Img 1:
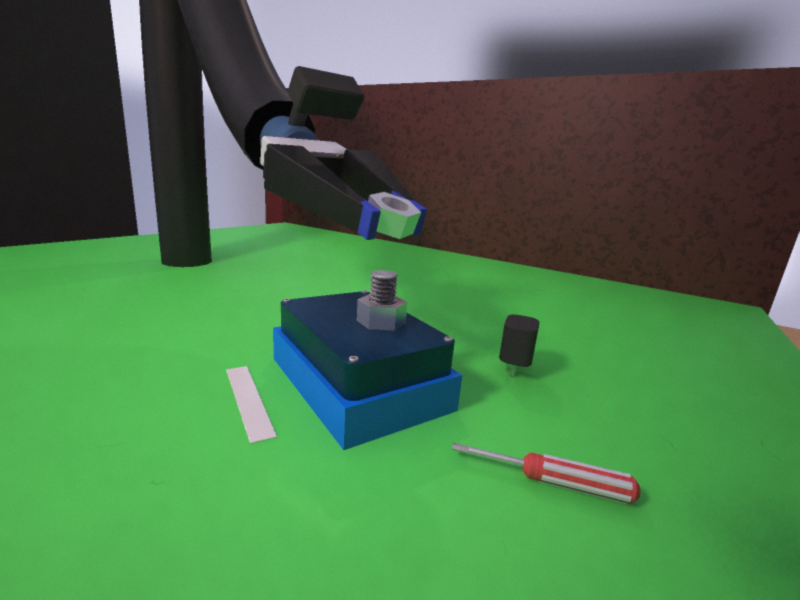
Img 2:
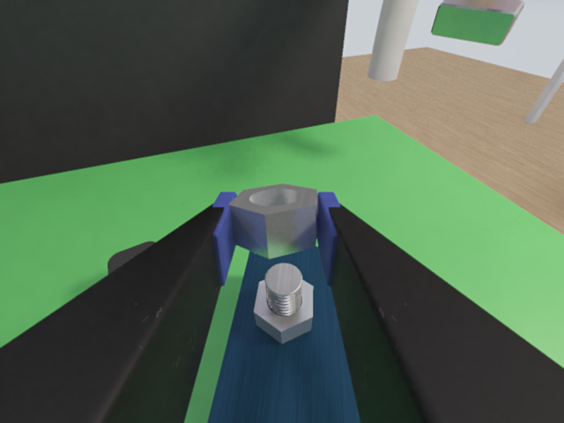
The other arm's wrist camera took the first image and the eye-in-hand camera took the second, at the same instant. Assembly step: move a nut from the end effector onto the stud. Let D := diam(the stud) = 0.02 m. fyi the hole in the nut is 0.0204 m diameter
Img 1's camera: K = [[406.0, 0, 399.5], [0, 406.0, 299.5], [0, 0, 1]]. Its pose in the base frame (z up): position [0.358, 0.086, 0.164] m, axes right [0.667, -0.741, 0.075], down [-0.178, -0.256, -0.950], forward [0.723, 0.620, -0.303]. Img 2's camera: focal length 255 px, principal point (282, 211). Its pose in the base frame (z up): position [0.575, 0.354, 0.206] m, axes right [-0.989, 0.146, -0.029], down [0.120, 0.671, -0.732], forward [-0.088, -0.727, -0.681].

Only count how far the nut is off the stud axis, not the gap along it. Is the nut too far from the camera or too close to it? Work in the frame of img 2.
Too close to the camera, by 1.1 mm.
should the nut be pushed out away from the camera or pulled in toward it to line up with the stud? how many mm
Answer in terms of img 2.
pushed out away from the camera, 1.1 mm
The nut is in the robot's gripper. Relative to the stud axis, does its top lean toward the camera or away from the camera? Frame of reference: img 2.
Away
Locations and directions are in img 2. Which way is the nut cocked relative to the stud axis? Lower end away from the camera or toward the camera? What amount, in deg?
Toward, 21 degrees
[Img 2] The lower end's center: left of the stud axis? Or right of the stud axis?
Left
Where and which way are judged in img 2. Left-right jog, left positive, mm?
-1.5 mm
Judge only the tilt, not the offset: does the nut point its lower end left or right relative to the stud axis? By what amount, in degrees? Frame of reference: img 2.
Right, 1 degree
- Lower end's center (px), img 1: (388, 225)
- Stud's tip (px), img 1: (384, 273)
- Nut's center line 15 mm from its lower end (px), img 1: (394, 206)
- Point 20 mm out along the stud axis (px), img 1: (386, 246)
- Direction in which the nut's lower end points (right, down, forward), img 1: [-0.32, 0.79, 0.52]
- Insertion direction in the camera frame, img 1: [-0.07, 0.95, 0.30]
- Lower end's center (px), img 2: (278, 235)
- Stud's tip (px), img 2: (283, 277)
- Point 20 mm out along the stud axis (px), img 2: (282, 253)
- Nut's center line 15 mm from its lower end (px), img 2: (275, 201)
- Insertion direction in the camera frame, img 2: [0.03, 0.73, 0.68]
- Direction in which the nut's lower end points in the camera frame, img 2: [0.06, 0.93, 0.37]
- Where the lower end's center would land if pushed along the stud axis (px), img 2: (280, 279)
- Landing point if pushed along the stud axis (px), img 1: (385, 272)
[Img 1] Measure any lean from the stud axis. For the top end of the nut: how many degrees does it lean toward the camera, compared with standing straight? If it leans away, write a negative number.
+16°
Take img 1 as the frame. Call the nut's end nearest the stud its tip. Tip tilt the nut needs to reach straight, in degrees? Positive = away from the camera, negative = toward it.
-16°
